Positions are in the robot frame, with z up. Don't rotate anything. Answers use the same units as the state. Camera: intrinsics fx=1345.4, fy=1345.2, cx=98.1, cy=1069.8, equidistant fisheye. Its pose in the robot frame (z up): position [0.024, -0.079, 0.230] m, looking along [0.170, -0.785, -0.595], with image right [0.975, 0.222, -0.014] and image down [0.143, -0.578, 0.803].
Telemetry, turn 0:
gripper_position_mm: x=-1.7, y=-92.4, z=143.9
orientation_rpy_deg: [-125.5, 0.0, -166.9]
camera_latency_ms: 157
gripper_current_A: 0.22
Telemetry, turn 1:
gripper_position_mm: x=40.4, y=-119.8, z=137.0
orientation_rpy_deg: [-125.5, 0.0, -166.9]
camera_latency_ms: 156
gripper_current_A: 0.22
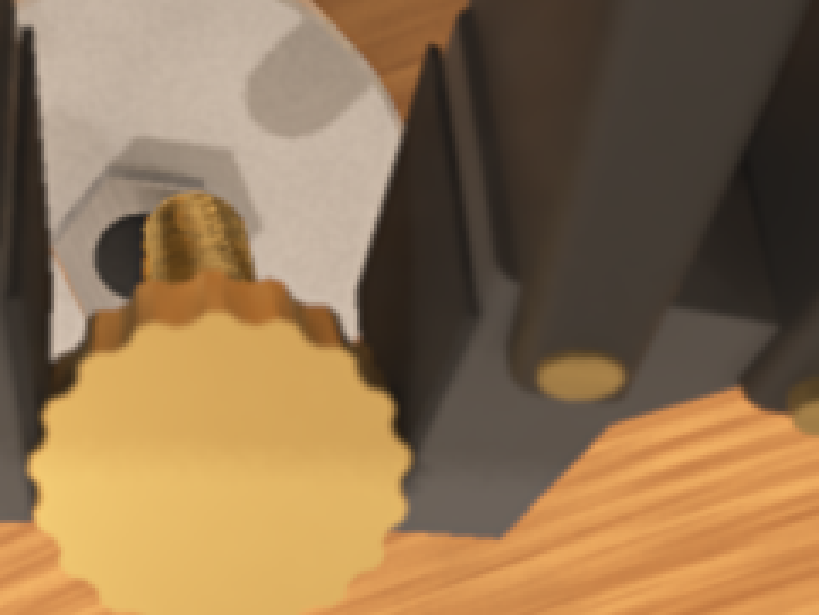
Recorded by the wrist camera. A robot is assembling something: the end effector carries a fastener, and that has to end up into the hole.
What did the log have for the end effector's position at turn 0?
x=-1.7, y=-92.4, z=143.9
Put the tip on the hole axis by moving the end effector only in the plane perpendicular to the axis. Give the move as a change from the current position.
x=-3.3, y=-6.7, z=0.0
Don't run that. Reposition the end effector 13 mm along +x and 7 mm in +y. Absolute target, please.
x=53.4, y=-112.8, z=137.0
